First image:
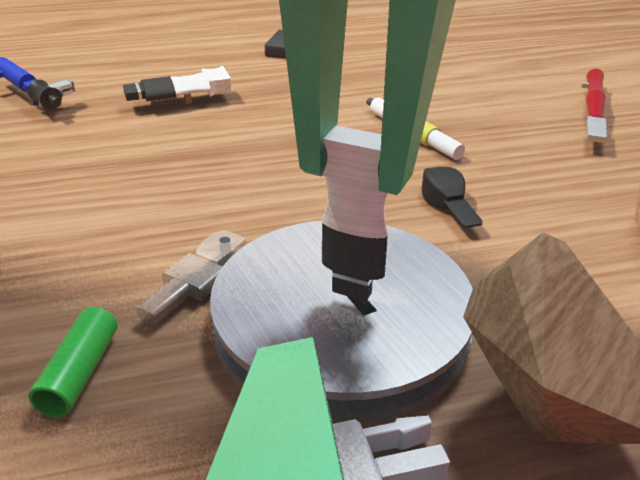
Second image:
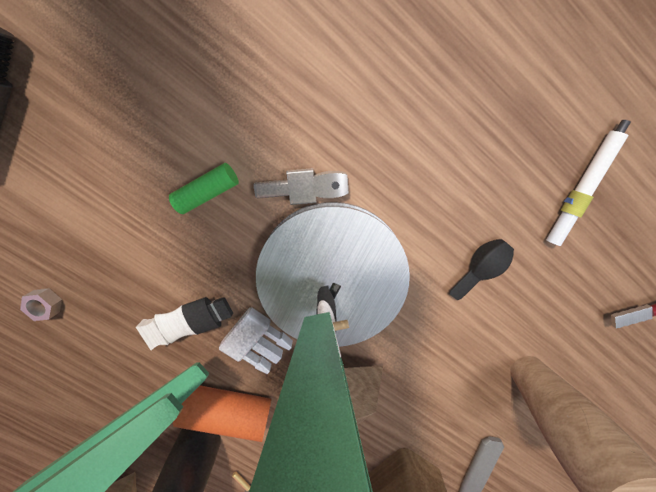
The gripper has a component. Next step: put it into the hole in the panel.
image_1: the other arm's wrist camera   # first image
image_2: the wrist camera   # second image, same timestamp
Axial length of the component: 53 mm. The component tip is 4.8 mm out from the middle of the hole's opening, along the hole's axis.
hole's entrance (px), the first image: (360, 301)
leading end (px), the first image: (351, 293)
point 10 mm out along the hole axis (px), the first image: (361, 276)
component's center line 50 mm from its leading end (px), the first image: (357, 146)
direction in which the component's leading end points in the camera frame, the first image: [-0.01, 0.82, 0.57]
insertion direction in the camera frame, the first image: [-0.01, 0.81, 0.58]
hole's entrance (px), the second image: (332, 293)
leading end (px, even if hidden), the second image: (326, 295)
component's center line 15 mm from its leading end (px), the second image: (326, 309)
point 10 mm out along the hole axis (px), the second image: (332, 302)
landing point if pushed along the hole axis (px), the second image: (326, 291)
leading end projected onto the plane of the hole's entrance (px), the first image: (351, 305)
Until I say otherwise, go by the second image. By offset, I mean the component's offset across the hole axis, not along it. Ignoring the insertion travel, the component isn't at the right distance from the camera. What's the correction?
Move it farther from the camera.
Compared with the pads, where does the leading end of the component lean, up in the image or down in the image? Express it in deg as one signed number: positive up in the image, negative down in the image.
-1
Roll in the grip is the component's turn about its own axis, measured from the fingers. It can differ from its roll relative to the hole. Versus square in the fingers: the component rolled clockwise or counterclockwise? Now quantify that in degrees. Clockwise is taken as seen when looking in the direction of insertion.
0 deg
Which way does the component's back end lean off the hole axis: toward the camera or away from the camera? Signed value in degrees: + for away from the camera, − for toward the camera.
-1
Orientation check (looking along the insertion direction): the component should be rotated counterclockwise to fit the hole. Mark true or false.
False
